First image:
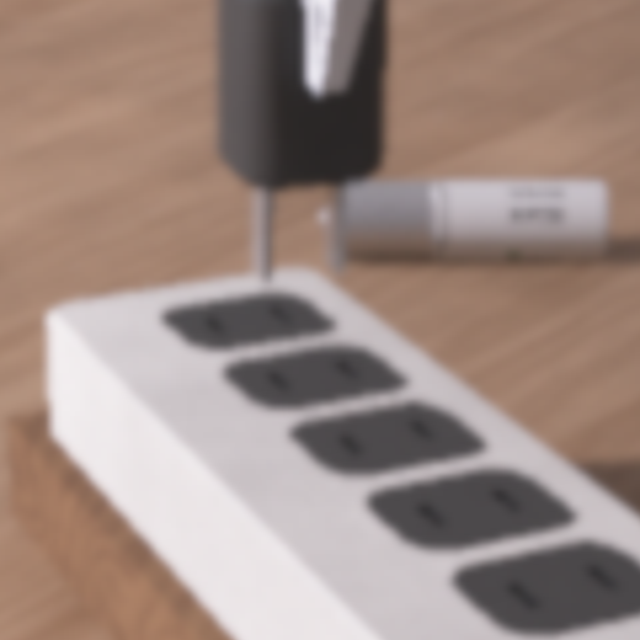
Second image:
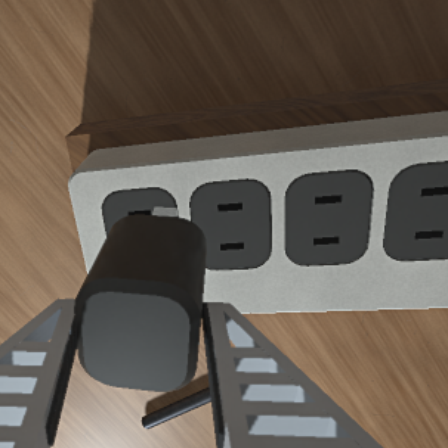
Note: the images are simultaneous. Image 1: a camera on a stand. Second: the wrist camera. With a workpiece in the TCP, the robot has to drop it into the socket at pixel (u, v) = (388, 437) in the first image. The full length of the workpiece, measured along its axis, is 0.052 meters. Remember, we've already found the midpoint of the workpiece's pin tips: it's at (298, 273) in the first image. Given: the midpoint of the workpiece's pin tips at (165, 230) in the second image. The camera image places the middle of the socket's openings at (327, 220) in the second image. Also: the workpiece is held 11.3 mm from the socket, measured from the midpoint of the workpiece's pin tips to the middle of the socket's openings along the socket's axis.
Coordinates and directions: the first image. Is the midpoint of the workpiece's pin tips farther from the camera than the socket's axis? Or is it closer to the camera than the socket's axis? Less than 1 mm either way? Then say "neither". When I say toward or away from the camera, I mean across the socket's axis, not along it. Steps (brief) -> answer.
The first image: tip at (298, 273), socket at (388, 437)
The second image: tip at (165, 230), socket at (327, 220)
Let g be the gap along the axis, d the offset away from the first image's camera, and s the offset to the right in the first image
s ≈ -15.4 mm
In the first image it looks 27.8 mm out along the axis: 0.91 g + 0.42 d + 0.01 s = 27.8
In the second image it looks -14.9 mm out along the axis: 0.43 g - 0.68 d - 0.59 s = -14.9
Solving: g = 11.2 mm, d = 42.3 mm
Answer: farther
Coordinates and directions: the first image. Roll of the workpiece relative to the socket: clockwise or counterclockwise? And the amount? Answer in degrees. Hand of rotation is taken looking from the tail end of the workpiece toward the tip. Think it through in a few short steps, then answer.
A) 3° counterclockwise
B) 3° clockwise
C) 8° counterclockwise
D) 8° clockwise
Across its tip, its midline runs from (259, 277) to (338, 269)
Matched to the socket, that would run from (261, 279) to (335, 267)
So it's rolled about 8° clockwise
Answer: D
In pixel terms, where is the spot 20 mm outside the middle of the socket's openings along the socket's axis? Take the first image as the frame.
(392, 320)
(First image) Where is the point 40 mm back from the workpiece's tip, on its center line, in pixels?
(302, 44)
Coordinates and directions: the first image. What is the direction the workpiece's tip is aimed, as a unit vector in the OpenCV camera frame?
[0.00, 0.89, 0.45]
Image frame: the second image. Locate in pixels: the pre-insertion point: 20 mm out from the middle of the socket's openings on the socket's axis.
(341, 252)
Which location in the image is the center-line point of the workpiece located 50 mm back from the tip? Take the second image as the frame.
(136, 337)
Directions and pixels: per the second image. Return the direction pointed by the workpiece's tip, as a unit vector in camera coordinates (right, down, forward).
[0.17, -0.50, 0.85]
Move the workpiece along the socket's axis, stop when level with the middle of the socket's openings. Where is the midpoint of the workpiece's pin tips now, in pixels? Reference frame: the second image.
(169, 215)
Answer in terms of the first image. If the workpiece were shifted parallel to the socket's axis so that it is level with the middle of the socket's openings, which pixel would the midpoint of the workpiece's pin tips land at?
(297, 333)
